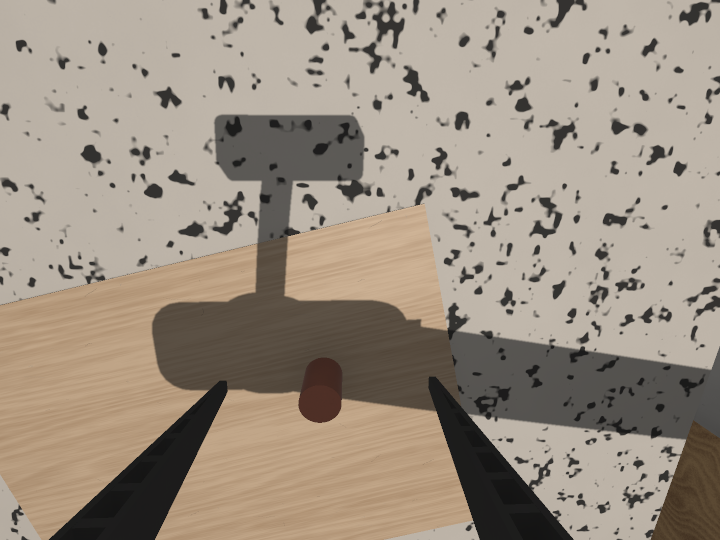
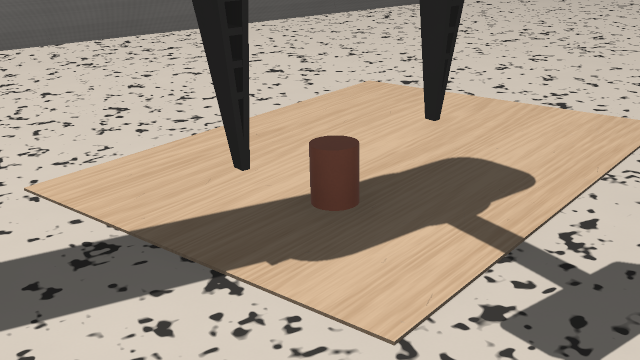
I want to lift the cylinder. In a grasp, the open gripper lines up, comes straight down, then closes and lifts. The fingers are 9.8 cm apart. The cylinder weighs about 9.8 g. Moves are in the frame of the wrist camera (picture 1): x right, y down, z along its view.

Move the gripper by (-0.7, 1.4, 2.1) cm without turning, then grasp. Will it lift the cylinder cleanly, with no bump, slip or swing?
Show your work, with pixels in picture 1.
Open fingertips: (229, 398) and (407, 394)
Their height above the table: 1.6 cm
Way in: clear.
The fingers overlap it by 1.2 cm from their tips.
Width at the pads: 2.1 cm
Once gripped, the pads press on it head-on.
Weight: about 9.8 g
Center of mass: (322, 388), 0.4 cm horizontally from the middle of where it's gripped
The pads can hold that.
Answer: Yes.
